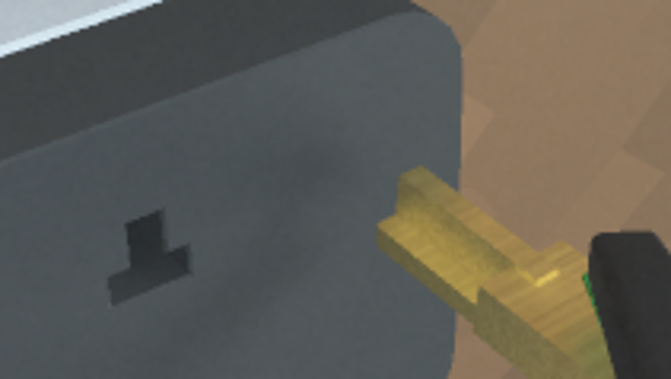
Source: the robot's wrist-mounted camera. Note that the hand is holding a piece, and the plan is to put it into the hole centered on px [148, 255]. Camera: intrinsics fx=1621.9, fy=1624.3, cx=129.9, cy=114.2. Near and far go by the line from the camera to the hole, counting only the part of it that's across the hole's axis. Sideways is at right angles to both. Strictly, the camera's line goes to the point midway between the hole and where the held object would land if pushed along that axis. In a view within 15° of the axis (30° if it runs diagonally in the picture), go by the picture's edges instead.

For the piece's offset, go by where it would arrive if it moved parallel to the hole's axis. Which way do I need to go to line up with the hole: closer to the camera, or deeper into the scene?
Closer to the camera.

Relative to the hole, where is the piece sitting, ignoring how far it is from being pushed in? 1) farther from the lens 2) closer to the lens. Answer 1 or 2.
1

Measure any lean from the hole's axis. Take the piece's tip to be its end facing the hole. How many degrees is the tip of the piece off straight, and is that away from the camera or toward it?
6.7°, toward the camera

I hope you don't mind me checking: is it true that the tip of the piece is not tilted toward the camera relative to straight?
No
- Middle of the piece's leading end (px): (406, 199)
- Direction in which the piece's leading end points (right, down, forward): [-0.55, -0.48, 0.68]
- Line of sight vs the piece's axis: 56.6°
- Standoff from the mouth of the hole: 6.0 mm
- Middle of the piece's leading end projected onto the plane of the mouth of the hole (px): (367, 170)
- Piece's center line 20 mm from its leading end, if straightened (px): (555, 311)
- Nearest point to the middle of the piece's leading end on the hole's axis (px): (183, 289)
